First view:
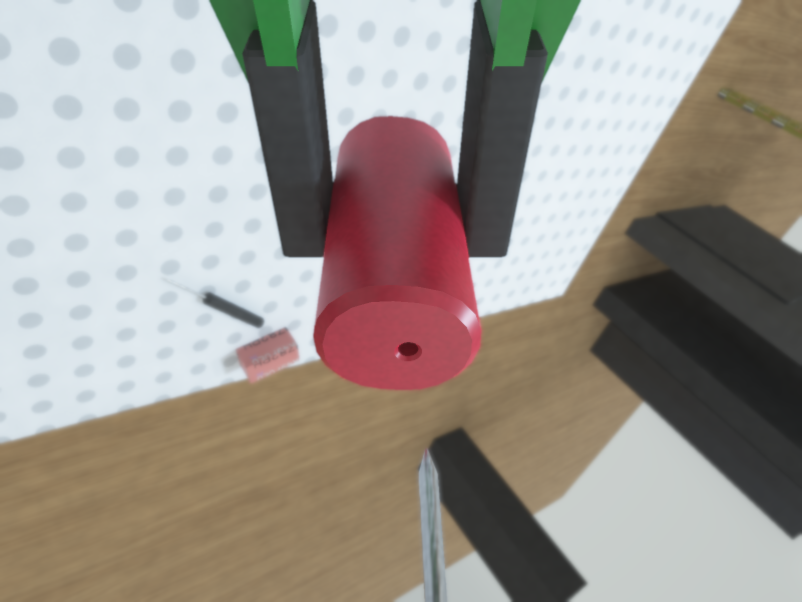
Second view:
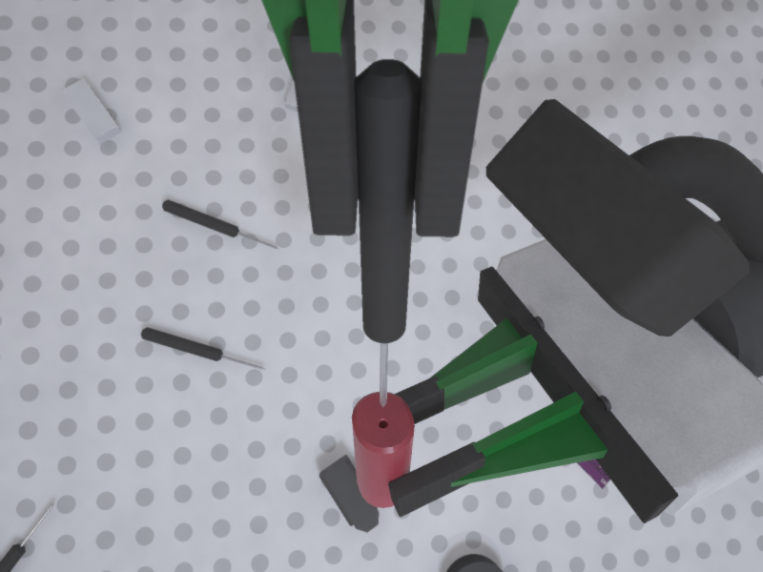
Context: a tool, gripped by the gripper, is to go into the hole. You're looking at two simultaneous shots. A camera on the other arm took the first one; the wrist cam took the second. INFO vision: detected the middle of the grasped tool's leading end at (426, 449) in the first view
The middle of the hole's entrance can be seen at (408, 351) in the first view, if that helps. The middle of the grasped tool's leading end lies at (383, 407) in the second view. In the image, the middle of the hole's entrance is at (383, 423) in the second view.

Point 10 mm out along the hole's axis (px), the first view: (410, 426)
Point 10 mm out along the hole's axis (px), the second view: (383, 405)
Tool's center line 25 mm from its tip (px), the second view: (384, 351)
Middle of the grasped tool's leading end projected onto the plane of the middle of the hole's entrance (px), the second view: (382, 429)
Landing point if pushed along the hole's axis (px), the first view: (420, 356)

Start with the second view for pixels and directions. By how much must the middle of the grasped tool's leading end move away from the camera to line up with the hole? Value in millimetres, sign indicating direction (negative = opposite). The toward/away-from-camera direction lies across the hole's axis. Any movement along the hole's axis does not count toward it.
+1.6

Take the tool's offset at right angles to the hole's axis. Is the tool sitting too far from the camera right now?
No

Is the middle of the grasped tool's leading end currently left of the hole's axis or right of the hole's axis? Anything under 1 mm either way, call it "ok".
ok
